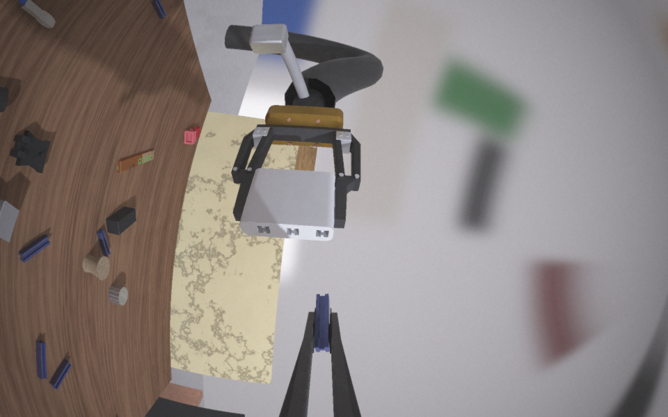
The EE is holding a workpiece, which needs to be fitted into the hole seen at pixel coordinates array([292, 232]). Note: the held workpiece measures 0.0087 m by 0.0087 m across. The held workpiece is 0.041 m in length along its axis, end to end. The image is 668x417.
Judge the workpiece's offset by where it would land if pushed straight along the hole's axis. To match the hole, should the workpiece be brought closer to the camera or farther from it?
Closer
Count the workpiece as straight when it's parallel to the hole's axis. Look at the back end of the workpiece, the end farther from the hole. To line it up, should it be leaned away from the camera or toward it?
Away
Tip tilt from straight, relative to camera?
14° away from the camera.
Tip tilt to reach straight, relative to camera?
14° toward the camera.
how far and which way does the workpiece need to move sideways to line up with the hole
26.9 mm left
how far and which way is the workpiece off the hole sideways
26.9 mm right
